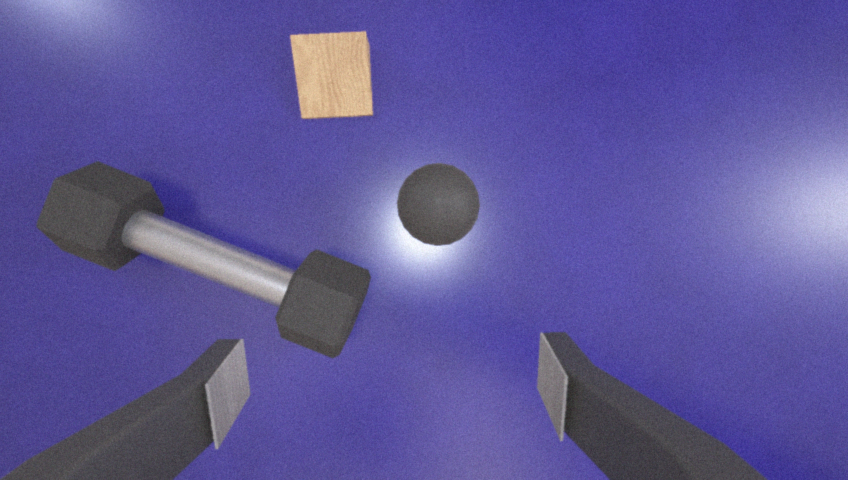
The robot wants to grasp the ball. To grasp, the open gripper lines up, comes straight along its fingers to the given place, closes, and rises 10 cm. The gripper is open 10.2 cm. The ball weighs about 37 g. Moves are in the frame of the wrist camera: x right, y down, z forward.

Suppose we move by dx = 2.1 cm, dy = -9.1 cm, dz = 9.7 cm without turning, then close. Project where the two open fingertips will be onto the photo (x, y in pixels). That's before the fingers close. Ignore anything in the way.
(350, 157) and (532, 153)

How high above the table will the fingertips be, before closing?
4.1 cm

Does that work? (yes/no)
no

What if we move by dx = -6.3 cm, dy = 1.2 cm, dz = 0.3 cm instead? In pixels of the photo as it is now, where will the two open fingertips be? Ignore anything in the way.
(71, 397) and (359, 391)

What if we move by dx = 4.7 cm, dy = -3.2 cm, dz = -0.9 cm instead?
(379, 276) and (687, 270)

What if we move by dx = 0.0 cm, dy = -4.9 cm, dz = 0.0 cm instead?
(247, 226) and (538, 220)

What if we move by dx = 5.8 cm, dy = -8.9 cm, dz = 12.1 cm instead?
(417, 166) and (583, 163)
